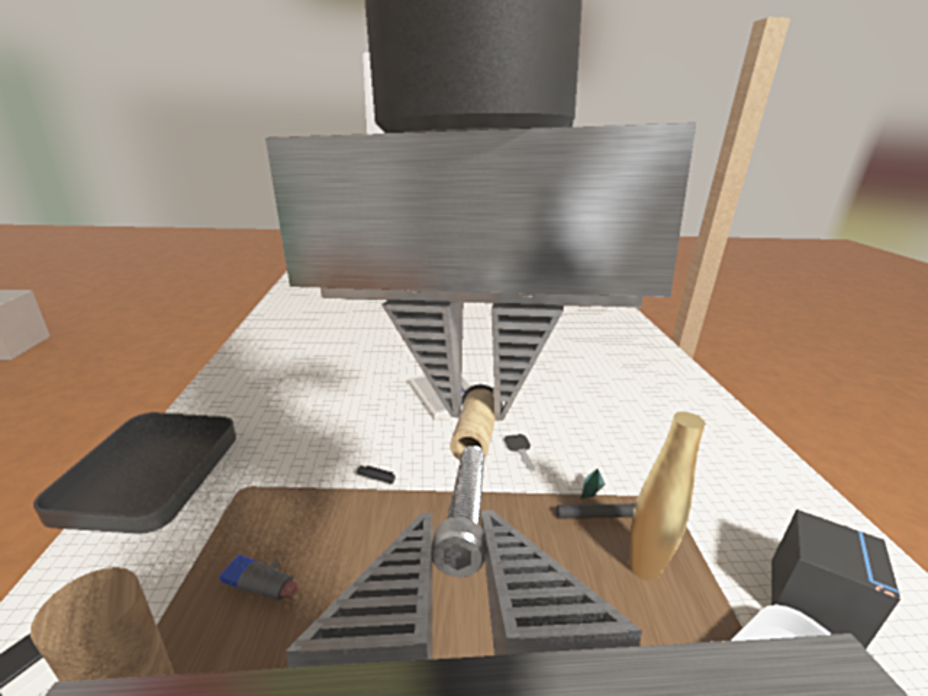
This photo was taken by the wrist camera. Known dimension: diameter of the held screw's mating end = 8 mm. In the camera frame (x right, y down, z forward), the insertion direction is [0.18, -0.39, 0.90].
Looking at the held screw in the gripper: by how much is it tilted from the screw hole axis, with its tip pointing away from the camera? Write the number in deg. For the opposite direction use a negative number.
8
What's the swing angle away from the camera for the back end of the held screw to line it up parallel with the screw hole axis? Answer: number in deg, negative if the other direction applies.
8
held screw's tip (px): (472, 456)
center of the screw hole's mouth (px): (469, 447)
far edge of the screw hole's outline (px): (466, 458)
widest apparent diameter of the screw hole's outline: 27 px
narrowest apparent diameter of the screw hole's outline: 22 px
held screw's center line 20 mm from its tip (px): (467, 493)
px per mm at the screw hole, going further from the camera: 2.5
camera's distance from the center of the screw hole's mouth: 15.5 cm
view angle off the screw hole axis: 36 deg
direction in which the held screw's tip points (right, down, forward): [0.10, -0.27, 0.96]
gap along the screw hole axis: 4.7 mm
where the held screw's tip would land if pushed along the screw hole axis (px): (475, 448)
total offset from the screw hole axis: 2.0 mm
